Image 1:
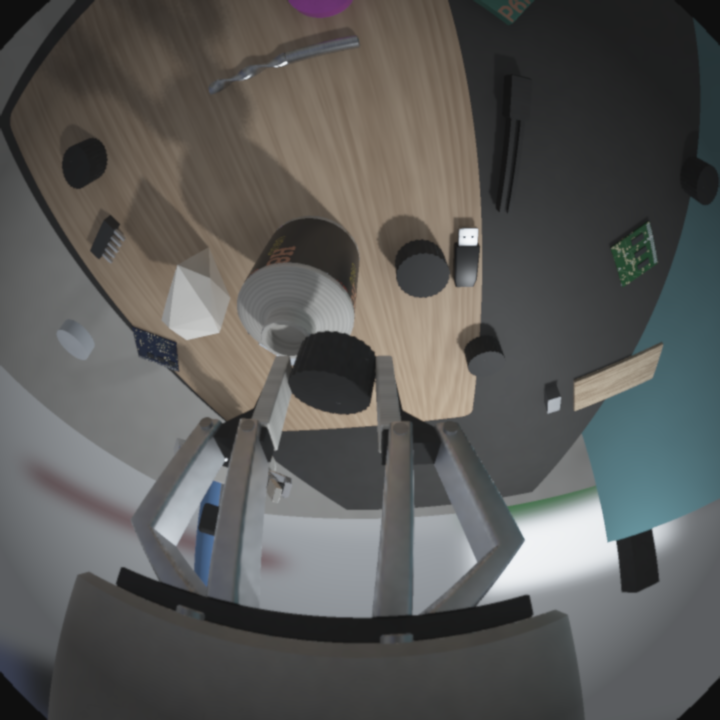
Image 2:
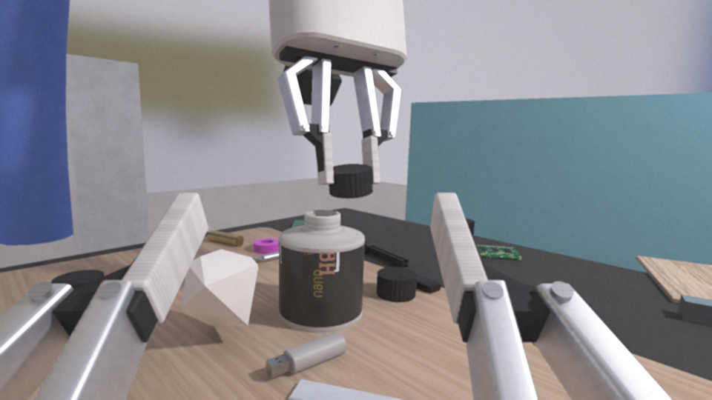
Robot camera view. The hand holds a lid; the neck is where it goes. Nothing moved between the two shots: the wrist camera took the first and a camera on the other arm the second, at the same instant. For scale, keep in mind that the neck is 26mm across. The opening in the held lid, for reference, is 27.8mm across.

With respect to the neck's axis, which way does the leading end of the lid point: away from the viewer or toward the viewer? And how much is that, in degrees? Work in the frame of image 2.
8 degrees away
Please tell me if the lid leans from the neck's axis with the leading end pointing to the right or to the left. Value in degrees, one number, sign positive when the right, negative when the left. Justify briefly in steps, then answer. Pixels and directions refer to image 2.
Leading end at [351, 192]
10 mm back along its center line: [350, 179]
If it were straight, that would be at [351, 179]
The difference has a component of 1.1 px to the left
At about 1.32 px/mm, that's 1.1 / 1.32 = 0.8 mm
Its tail end leans asin(0.8 / 10) = 5° that way, so its leading end points to the right
Answer: 5
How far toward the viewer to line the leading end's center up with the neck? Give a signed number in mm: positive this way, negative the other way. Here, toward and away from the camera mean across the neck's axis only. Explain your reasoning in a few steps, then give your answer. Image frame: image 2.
Image 2: leading end at [351, 192], neck at [322, 213]
Image 1: leading end at [338, 357], neck at [286, 341]
Let g be the gap along the axis, d the offset away from image 2's camera, and s the offset to the right in image 2
s ≈ 21.0 mm
In image 2 it looks 16.4 mm out along the axis: 0.98 g + 0.21 d - 0.01 s = 16.4
In image 1 it looks 0.3 mm out along the axis: 0.75 g - 0.66 d + 0.08 s = 0.3
Solving: g = 13.3 mm, d = 17.2 mm
Answer: 17.2
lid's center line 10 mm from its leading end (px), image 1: [333, 376]
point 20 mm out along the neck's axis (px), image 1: [277, 374]
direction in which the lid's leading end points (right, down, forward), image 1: [0.18, -0.80, 0.57]
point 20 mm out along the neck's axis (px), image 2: [322, 185]
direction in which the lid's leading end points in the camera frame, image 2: [0.05, 0.95, 0.31]
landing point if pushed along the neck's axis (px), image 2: [350, 209]
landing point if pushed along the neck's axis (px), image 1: [341, 335]
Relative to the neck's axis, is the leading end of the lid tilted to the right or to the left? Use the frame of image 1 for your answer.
right
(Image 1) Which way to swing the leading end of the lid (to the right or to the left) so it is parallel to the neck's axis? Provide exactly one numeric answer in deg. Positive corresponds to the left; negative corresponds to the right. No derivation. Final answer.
6
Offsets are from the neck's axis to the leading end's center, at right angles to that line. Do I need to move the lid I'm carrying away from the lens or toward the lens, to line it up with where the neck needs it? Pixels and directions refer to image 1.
I need to move it away from the lens.
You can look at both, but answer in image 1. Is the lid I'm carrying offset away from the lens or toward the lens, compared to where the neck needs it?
It's offset toward the lens.
